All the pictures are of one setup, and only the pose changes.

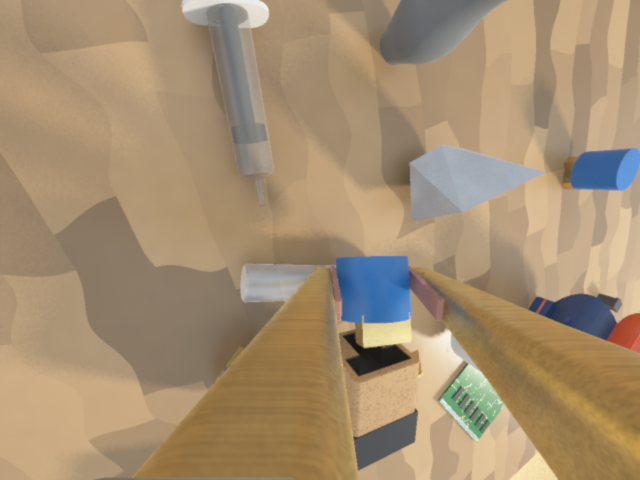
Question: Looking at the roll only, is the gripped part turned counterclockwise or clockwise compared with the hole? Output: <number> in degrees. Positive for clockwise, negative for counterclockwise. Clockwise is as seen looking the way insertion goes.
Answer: 6
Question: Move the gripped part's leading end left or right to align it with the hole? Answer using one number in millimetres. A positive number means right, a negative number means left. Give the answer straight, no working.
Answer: -3
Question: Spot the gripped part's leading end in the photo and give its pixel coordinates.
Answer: (374, 338)
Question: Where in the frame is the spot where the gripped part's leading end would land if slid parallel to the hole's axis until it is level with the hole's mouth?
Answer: (374, 346)
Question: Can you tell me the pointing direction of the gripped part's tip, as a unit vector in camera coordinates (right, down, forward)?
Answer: [0.02, 0.99, -0.10]

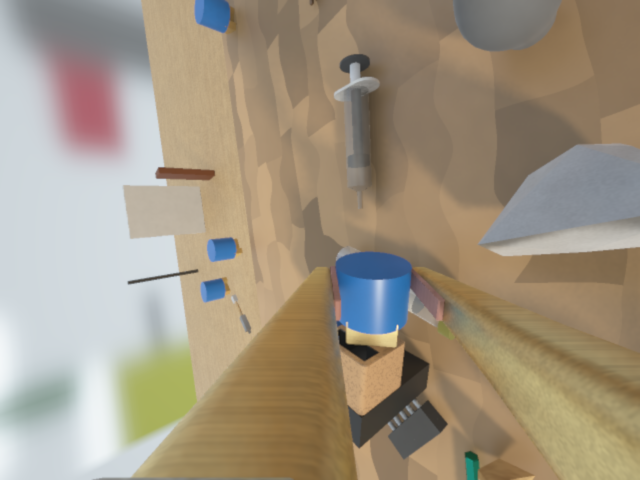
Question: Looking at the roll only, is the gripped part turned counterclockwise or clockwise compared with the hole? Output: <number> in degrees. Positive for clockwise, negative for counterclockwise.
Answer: -41
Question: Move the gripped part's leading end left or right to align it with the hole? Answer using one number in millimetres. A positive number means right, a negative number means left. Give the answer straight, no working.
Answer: -4
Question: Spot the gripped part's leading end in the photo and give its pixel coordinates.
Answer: (370, 330)
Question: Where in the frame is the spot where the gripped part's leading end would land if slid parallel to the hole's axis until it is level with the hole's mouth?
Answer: (369, 341)
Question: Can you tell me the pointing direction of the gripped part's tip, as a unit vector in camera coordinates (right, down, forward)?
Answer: [0.04, 0.94, 0.34]

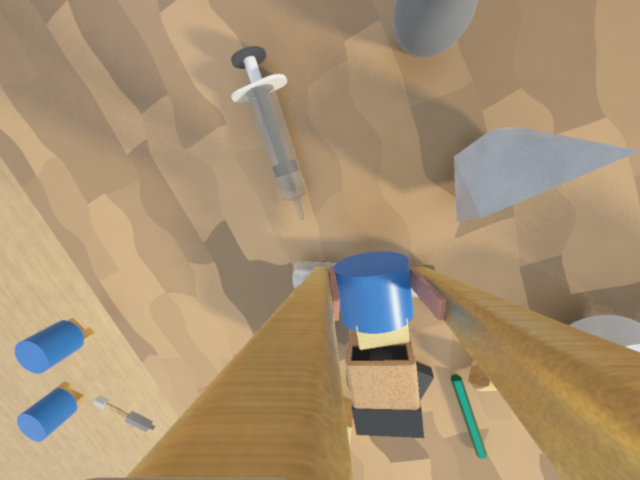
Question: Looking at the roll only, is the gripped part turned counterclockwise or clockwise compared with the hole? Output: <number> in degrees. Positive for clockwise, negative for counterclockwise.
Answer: -11
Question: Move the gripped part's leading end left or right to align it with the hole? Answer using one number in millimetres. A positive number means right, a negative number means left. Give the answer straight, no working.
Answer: -1
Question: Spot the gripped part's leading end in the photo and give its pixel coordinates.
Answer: (379, 331)
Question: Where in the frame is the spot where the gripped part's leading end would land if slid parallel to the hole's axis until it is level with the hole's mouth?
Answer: (381, 345)
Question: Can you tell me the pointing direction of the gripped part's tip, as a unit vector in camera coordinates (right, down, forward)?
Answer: [0.17, 0.95, 0.26]

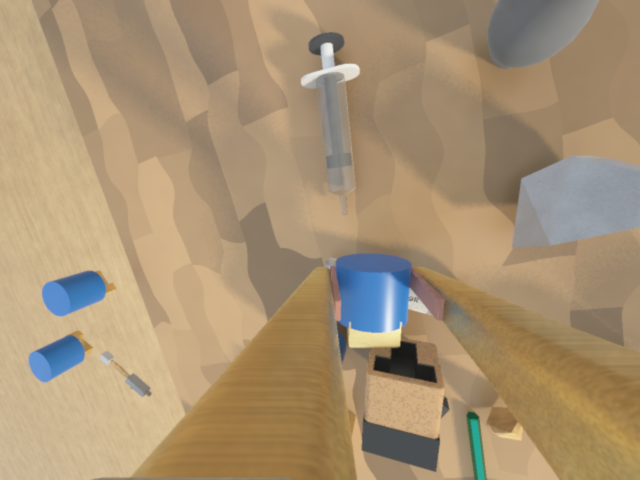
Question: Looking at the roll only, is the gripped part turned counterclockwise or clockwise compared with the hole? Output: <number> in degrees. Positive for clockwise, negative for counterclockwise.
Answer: -16
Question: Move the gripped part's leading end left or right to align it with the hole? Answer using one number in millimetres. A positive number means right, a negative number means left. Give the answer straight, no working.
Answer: 16
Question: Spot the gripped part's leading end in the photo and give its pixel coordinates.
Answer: (369, 333)
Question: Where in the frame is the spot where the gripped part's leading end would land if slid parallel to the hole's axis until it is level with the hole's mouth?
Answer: (369, 350)
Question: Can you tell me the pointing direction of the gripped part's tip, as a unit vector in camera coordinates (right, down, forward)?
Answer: [0.00, 0.98, 0.22]

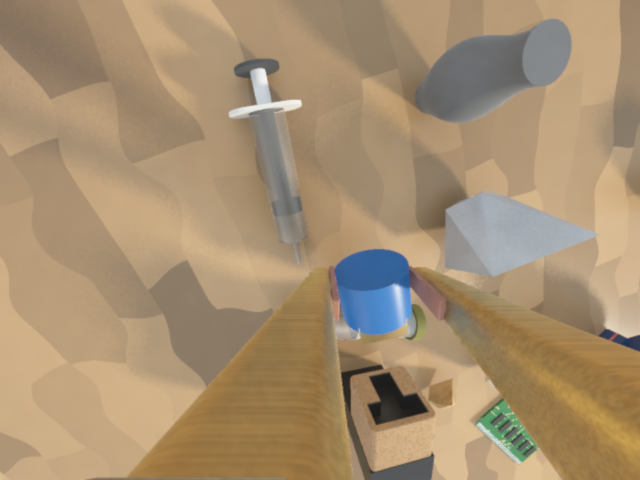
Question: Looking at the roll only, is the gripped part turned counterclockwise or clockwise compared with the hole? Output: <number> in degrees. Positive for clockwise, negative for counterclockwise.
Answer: 9
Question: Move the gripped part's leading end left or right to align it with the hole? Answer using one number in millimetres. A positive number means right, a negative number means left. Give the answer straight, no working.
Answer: 7
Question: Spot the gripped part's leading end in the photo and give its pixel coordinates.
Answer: (378, 323)
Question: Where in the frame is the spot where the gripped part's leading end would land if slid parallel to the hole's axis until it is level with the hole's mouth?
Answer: (377, 371)
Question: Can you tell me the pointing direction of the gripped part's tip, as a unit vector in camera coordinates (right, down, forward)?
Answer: [0.22, 0.84, 0.50]

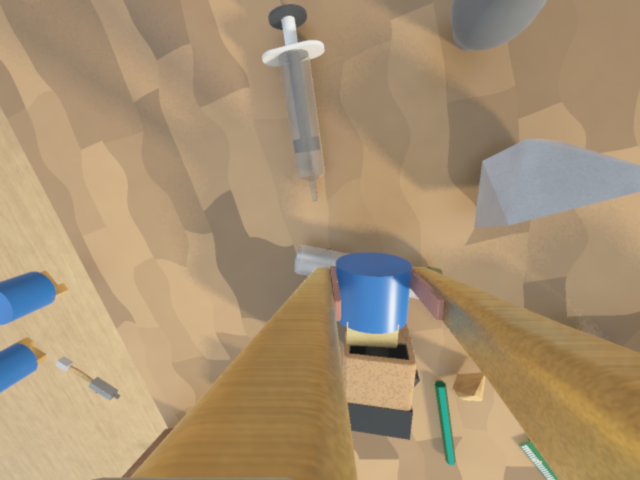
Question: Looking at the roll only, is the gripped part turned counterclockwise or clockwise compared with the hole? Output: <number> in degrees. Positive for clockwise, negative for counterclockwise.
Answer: -4
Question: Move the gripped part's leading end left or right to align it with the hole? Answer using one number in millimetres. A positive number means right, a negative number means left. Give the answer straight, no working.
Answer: 4
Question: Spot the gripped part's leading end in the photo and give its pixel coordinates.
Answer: (369, 331)
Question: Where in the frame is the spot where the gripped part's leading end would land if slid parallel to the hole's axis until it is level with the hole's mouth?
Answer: (369, 336)
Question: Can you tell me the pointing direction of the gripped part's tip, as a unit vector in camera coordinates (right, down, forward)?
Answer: [0.01, 0.96, 0.29]

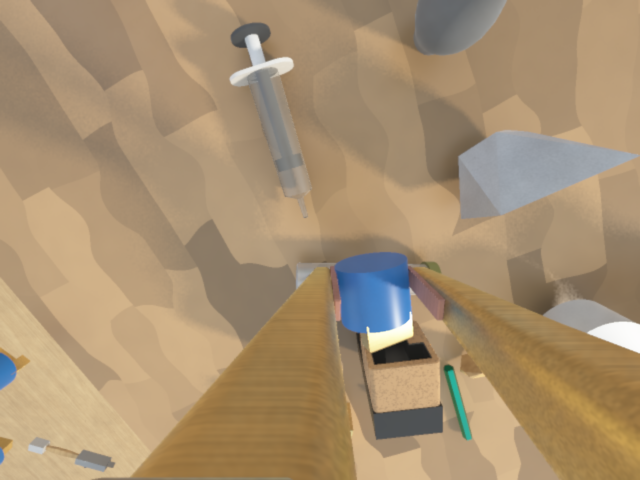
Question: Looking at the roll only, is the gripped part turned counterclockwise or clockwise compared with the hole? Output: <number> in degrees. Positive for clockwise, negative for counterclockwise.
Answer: -21
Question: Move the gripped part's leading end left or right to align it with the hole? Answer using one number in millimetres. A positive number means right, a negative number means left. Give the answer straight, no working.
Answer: 7
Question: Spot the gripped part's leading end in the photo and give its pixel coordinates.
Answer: (378, 333)
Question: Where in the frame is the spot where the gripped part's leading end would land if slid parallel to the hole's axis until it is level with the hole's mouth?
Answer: (379, 348)
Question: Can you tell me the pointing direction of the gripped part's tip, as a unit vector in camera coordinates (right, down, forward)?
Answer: [0.14, 0.97, 0.18]

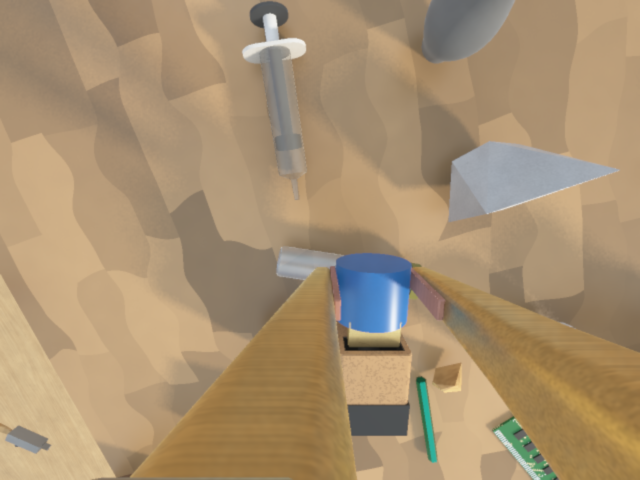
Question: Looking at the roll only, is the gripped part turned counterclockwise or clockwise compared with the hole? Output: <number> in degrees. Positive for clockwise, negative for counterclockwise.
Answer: 0
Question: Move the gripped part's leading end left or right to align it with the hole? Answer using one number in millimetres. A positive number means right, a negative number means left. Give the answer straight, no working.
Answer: 0
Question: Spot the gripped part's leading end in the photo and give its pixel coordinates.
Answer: (369, 333)
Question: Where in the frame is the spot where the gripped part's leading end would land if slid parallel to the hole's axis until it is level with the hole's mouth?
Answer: (369, 333)
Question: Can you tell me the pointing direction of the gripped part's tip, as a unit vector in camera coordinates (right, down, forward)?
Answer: [0.00, 0.97, 0.23]
